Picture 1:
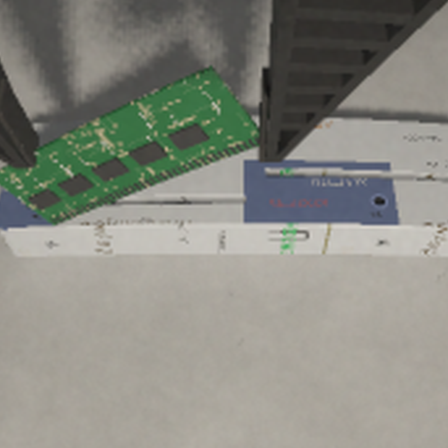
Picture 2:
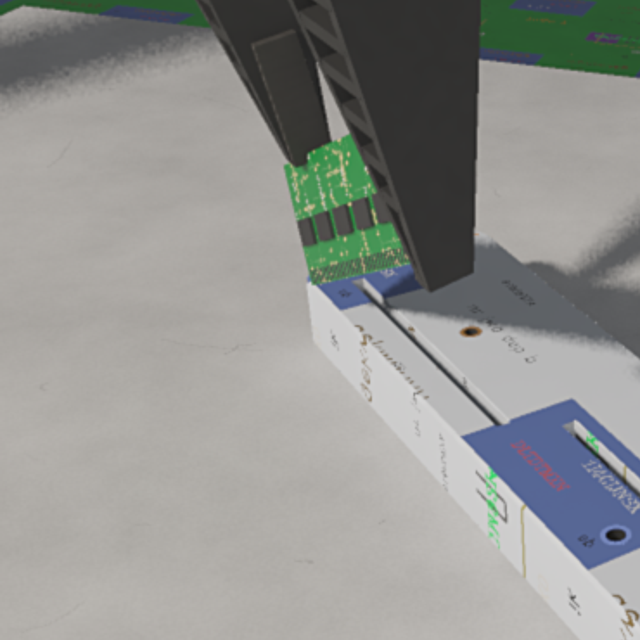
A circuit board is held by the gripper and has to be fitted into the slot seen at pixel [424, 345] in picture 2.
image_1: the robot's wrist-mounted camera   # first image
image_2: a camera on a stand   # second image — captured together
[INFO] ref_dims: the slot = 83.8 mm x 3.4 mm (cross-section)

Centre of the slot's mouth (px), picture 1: (132, 200)
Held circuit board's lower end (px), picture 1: (149, 185)
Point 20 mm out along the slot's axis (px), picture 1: (123, 166)
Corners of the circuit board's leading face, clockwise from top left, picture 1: (59, 221), (262, 141), (262, 145), (58, 224)
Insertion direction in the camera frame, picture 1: [-0.03, 0.42, 0.91]
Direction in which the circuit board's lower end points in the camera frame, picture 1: [0.46, 0.41, 0.79]
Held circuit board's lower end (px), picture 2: (368, 273)
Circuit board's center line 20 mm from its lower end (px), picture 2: (348, 188)
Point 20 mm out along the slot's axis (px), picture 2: (419, 276)
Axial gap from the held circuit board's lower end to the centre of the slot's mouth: 31.2 mm
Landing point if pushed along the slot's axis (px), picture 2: (379, 387)
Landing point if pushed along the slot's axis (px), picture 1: (160, 239)

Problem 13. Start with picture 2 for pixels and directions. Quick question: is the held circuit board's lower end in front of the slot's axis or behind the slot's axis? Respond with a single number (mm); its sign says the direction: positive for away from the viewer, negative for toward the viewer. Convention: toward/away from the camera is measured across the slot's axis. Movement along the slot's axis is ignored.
-17.4

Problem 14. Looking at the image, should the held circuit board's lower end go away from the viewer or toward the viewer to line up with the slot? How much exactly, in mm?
17.4 mm away

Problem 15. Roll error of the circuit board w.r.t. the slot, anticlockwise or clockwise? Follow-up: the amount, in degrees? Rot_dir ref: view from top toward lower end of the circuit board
0°

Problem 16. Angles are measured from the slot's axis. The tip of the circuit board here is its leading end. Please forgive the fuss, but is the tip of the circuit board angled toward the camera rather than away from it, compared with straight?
Yes

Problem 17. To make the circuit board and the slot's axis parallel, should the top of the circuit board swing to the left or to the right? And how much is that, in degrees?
8° right
